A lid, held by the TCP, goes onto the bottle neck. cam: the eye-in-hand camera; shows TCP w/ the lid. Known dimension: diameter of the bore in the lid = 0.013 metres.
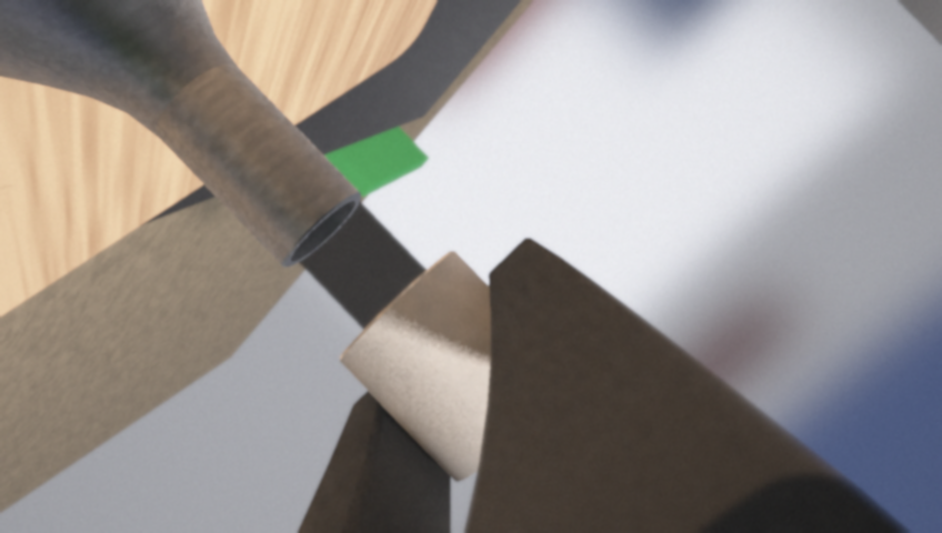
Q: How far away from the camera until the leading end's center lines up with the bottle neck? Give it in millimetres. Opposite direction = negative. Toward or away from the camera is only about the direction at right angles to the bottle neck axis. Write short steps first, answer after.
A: Leading end at (396, 303), bottle neck at (323, 231)
Gap along the axis ≈ 11.1 mm
Pushed straight on, it lands at (324, 229)
Its miss has a component of 1.0 px closer to the camera
Scale that way ≈ 1.67 px/mm
Offset = 1.0 / 1.67 = 0.6 mm
=> 0.6
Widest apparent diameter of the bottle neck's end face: 106 px
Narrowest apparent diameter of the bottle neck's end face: 19 px
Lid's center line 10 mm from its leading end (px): (461, 370)
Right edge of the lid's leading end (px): (452, 249)
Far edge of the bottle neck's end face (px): (330, 237)
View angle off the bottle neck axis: 80 degrees
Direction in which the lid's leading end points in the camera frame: [-0.70, -0.72, 0.02]
